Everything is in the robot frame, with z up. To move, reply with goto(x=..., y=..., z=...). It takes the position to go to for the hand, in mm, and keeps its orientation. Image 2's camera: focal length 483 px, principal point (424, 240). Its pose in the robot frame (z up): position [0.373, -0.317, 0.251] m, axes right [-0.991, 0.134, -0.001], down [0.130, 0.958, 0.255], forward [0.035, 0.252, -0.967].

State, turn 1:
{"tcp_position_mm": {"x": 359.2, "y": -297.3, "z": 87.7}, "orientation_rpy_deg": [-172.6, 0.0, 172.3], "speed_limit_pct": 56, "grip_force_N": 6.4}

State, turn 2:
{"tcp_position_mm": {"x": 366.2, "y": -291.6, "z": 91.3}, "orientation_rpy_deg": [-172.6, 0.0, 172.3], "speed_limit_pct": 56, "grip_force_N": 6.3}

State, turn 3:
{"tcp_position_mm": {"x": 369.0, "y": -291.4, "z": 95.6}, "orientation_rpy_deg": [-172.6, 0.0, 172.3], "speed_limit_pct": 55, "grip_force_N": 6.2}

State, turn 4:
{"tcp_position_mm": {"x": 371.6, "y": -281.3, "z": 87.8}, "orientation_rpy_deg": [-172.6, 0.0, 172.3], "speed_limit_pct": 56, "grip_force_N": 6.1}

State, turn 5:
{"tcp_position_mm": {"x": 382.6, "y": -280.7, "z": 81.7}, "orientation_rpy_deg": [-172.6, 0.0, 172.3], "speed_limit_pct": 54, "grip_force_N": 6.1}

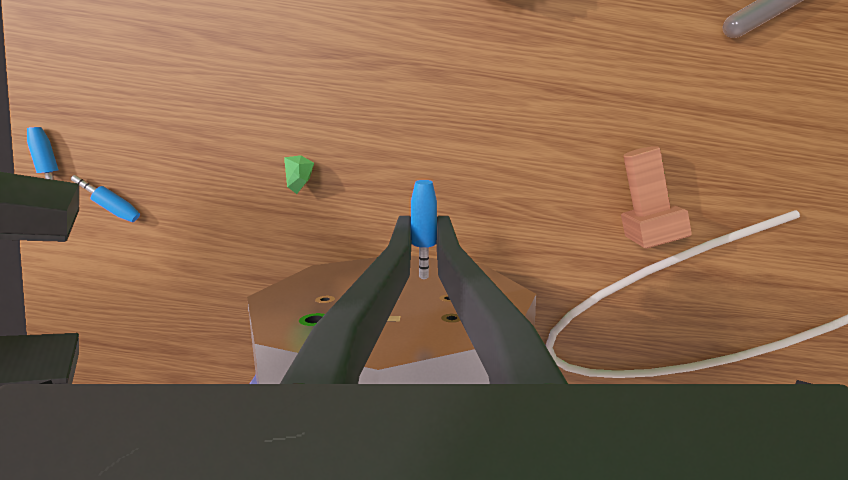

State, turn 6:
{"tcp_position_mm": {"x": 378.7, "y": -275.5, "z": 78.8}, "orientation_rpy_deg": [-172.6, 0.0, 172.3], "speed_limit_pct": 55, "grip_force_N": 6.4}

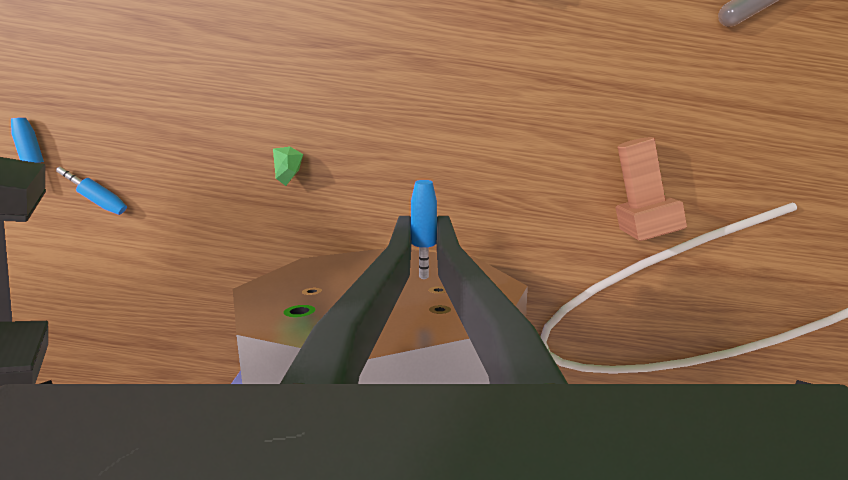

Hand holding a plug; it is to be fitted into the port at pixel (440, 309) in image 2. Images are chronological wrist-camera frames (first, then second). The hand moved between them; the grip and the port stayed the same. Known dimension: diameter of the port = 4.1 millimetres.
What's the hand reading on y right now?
-275.5
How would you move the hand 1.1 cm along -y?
goto(x=378.7, y=-286.5, z=78.8)
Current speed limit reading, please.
55%
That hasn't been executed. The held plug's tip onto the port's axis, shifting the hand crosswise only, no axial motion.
goto(x=373.0, y=-274.8, z=83.8)
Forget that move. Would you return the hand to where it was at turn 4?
goto(x=371.6, y=-281.3, z=87.8)
